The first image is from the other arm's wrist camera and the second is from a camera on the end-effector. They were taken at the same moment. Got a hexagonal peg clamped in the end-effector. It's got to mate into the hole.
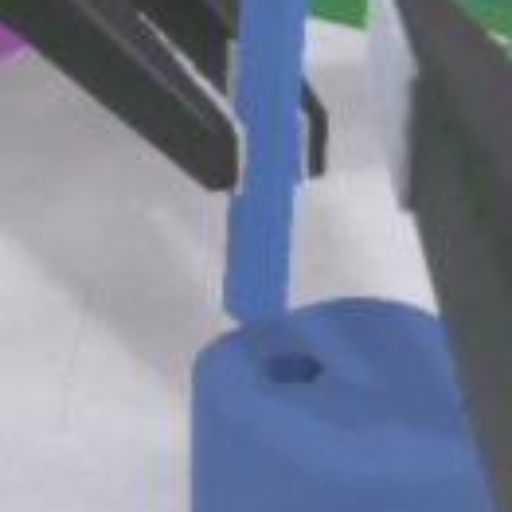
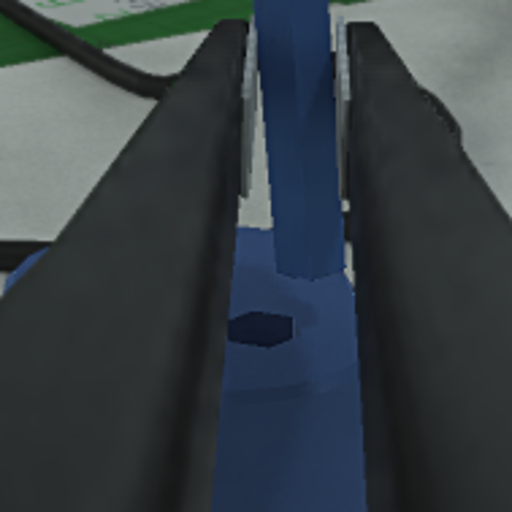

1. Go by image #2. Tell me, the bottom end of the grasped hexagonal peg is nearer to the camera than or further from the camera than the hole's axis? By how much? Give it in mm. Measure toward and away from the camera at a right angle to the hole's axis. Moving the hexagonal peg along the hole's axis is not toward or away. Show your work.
Image #2: tip at (311, 263), hole at (261, 329)
Image #1: tip at (253, 316), hole at (291, 368)
Let g be the gap along the axis, d the offset away from image #2's camera, and s the offset to the right in image #2
s ≈ 4.5 mm
In image #2 it looks 5.9 mm out along the axis: 0.9 g + 0.44 d - 0.01 s = 5.9
In image #1 it looks 5.6 mm out along the axis: 0.87 g - 0.46 d - 0.2 s = 5.6
Solving: g = 7.0 mm, d = -0.9 mm
=> Nearer, 0.9 mm
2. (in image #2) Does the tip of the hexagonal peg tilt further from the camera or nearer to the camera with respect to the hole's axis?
Further
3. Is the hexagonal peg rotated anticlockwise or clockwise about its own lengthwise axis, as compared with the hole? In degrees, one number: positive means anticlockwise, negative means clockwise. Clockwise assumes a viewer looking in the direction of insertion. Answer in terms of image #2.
-13
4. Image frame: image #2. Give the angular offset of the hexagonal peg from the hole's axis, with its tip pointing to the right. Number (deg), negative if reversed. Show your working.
Tip at (311, 263)
20 mm back along its center line: (296, 64)
If it were straight, that would be at (316, 54)
The difference has a component of 20.2 px to the left
At about 11.51 px/mm, that's 20.2 / 11.51 = 1.8 mm
Its upper end leans asin(1.8 / 20) = 5° that way, so its tip points to the right
=> 5
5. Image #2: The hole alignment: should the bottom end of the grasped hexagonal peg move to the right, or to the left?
Left
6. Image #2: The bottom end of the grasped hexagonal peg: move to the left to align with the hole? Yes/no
Yes
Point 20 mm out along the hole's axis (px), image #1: (296, 209)
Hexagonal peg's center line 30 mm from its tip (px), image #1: (270, 56)
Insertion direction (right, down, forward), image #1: [-0.01, 0.93, 0.37]
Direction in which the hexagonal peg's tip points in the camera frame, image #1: [-0.05, 0.97, 0.23]
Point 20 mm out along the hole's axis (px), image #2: (264, 125)
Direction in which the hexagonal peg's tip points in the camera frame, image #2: [0.06, 0.91, 0.42]
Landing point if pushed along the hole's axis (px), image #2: (309, 333)
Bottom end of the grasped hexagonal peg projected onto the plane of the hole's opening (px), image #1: (252, 371)
